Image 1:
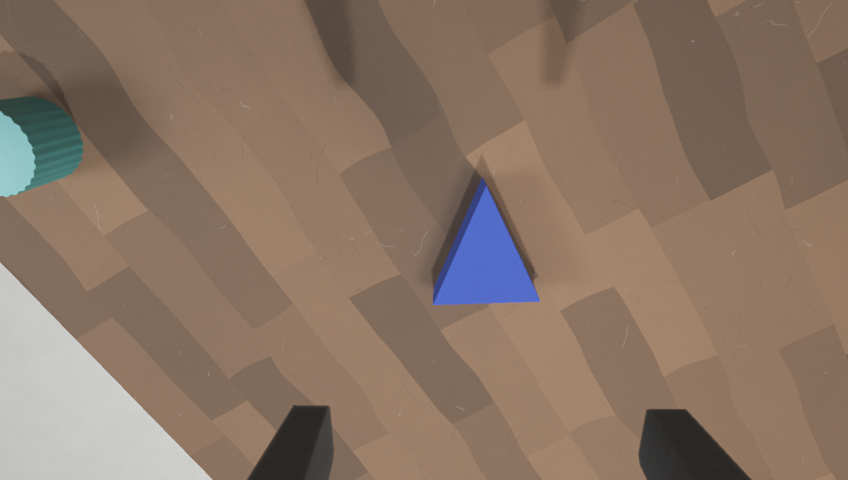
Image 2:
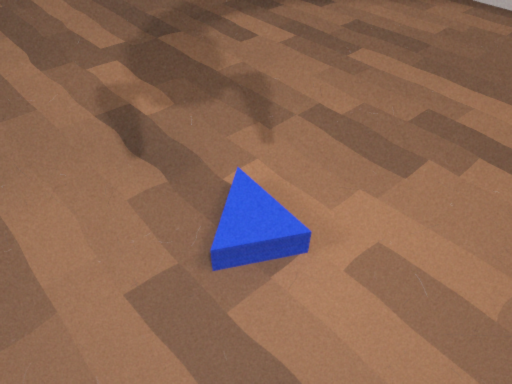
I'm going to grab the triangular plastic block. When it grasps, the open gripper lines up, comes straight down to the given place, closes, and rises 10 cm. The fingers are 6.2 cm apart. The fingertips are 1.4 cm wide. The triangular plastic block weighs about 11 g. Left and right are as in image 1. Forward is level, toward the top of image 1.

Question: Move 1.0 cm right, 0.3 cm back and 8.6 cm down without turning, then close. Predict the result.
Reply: A finger catches its edge, and pushes it aside.

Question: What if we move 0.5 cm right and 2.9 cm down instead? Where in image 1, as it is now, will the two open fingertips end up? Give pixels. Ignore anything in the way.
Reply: [371, 349] and [617, 351]

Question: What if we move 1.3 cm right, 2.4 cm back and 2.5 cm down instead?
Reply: [403, 435] and [641, 438]

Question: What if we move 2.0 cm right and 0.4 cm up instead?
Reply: [431, 445] and [756, 449]
